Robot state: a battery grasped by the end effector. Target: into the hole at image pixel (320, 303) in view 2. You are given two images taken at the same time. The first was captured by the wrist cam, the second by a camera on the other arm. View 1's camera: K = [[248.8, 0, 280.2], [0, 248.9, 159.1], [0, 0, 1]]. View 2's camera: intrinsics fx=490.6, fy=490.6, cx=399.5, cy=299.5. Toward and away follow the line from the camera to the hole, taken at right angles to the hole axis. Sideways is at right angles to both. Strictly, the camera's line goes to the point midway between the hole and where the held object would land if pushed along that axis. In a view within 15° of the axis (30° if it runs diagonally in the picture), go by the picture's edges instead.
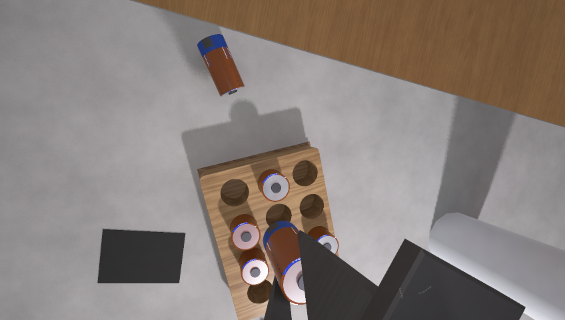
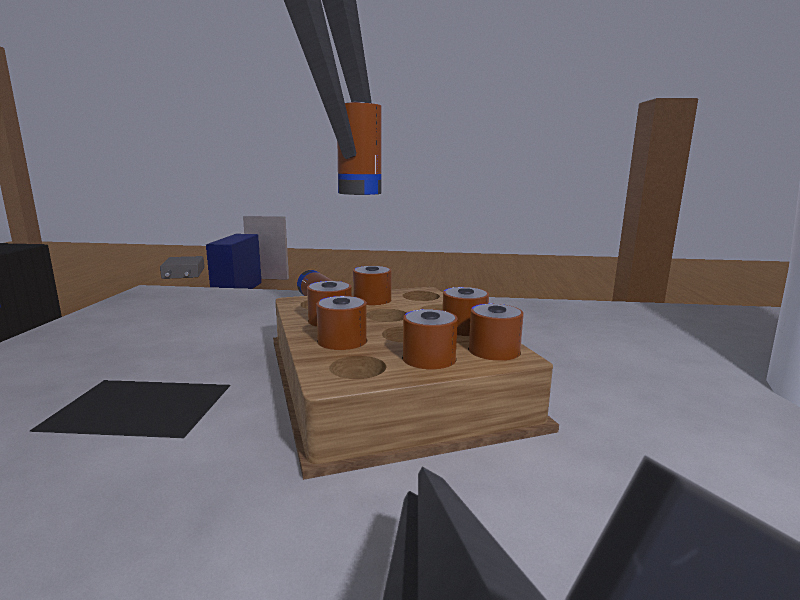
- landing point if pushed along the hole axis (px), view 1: [263, 206]
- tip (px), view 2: [359, 193]
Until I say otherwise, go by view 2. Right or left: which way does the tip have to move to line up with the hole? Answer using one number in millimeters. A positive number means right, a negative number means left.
-26.4
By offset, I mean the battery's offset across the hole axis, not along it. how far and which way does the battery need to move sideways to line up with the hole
26.4 mm left
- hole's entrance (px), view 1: [234, 192]
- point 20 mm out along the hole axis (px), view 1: [236, 198]
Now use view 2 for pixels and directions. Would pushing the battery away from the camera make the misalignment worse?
No
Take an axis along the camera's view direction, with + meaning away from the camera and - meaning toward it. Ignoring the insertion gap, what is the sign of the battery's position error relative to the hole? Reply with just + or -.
-
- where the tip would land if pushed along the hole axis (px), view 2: [361, 310]
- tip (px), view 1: [281, 238]
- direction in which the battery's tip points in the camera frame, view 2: [-0.01, 0.96, 0.27]
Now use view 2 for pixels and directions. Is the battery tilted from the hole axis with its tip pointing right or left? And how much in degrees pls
0°
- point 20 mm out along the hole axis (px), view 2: [319, 274]
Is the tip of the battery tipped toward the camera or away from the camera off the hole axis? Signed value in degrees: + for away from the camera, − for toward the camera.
0
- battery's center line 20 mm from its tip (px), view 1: [289, 252]
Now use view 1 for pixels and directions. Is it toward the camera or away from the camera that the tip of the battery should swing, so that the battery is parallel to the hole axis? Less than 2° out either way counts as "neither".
neither
